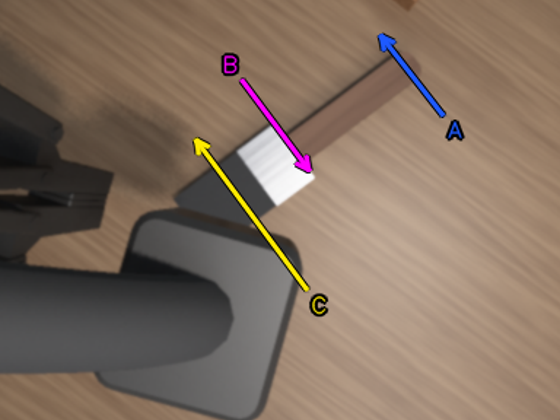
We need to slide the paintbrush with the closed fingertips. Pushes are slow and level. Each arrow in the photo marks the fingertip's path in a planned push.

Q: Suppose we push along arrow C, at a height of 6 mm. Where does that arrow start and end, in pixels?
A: From (306, 289) to (196, 140)

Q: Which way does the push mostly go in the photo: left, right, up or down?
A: up

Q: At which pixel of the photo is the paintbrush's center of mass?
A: (289, 155)

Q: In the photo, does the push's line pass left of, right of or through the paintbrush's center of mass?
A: Left of it

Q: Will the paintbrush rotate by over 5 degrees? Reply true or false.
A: true
